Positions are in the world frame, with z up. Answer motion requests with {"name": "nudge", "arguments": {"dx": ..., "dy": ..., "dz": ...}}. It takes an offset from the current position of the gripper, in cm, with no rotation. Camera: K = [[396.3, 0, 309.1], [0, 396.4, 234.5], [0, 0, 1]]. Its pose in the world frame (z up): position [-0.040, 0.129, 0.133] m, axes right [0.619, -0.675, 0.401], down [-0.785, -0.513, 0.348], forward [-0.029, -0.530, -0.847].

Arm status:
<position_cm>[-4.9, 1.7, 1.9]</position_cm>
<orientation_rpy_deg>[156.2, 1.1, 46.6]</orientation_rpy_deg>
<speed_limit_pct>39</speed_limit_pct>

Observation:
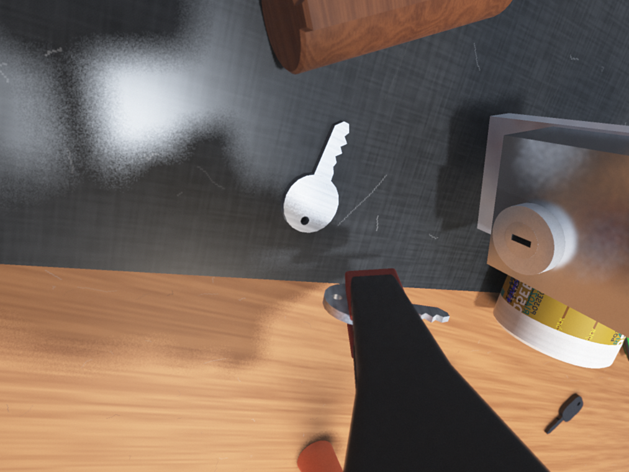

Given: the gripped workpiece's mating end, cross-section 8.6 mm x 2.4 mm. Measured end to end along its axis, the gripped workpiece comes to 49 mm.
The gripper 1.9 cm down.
{"name": "nudge", "arguments": {"dx": 0.0, "dy": 0.0, "dz": -1.9}}

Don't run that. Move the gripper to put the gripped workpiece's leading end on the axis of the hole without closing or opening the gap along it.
{"name": "nudge", "arguments": {"dx": 1.7, "dy": 1.8, "dz": 0.1}}

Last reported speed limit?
39%
